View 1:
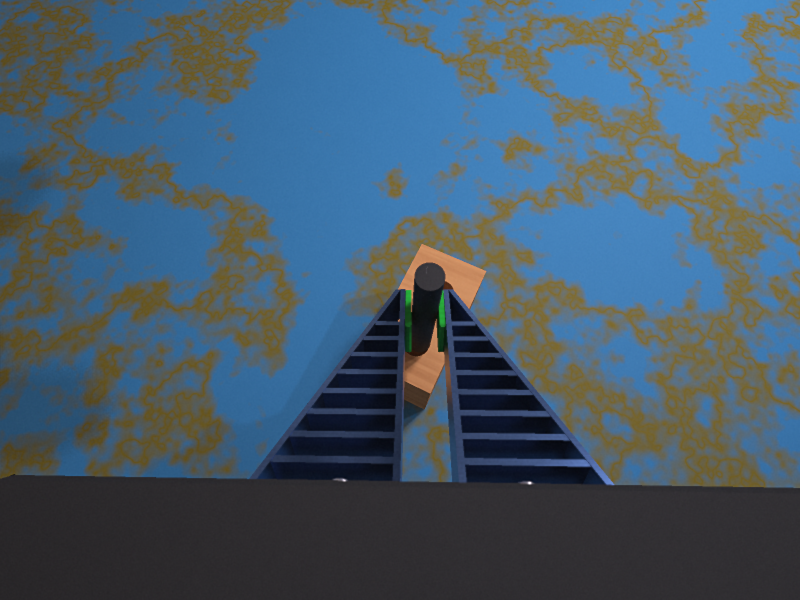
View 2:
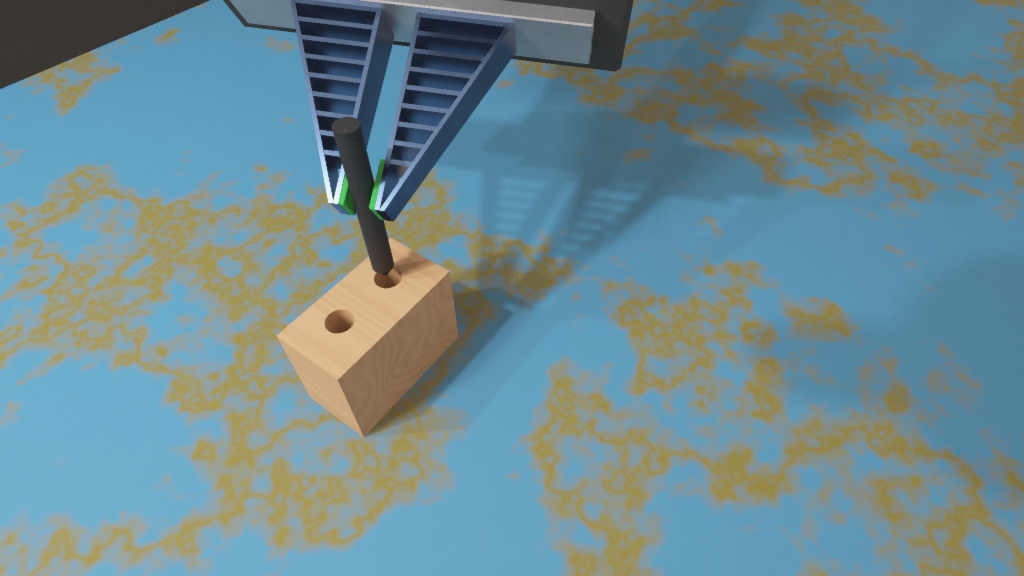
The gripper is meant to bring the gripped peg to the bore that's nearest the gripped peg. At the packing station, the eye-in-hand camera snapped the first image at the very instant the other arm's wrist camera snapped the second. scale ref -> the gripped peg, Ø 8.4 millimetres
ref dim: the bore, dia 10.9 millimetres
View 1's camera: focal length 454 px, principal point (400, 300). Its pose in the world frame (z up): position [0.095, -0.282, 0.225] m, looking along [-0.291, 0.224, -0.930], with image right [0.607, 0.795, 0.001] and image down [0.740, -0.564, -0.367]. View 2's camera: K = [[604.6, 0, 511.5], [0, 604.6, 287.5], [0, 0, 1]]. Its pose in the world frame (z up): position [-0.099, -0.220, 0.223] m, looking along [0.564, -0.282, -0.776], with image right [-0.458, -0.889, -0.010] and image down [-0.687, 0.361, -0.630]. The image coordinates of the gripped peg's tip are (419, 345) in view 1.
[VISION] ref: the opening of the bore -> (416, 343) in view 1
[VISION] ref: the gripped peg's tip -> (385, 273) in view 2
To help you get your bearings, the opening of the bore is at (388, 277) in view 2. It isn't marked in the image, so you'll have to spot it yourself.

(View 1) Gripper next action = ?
Move the gripped peg 1 mm to the left and 1 mm away from the viewer. Then guide it straight in.
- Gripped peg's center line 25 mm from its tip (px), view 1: (422, 326)
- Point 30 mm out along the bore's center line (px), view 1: (419, 319)
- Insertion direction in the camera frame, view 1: [0.00, 0.37, 0.93]
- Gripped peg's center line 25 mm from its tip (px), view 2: (373, 228)
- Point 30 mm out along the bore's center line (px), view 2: (373, 221)
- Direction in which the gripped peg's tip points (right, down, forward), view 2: [0.01, 0.63, 0.78]
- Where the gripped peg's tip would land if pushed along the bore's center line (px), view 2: (385, 274)
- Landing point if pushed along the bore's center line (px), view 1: (419, 346)
